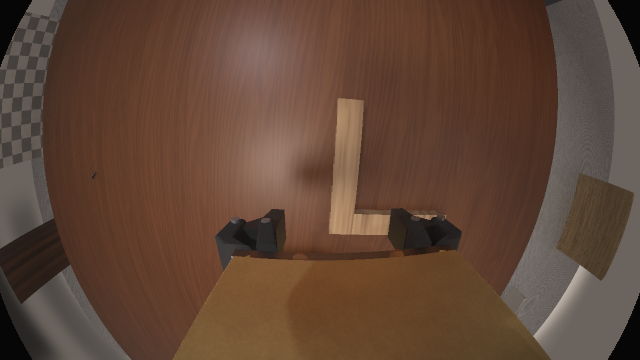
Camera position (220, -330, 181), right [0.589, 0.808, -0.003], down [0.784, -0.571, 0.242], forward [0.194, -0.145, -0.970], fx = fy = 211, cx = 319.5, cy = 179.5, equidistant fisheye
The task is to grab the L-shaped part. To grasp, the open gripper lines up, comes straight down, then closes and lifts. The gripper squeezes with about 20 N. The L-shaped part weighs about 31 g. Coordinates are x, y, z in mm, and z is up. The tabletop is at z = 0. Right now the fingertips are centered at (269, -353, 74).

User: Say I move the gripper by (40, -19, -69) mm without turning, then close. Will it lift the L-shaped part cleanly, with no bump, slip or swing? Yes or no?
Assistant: No

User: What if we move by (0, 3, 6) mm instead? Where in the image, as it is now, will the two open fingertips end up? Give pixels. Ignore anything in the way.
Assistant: (288, 226) and (397, 224)

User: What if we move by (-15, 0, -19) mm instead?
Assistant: (275, 194) and (369, 194)

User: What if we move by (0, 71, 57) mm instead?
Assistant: (452, 175) and (549, 176)

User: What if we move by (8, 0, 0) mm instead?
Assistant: (294, 234) and (395, 232)
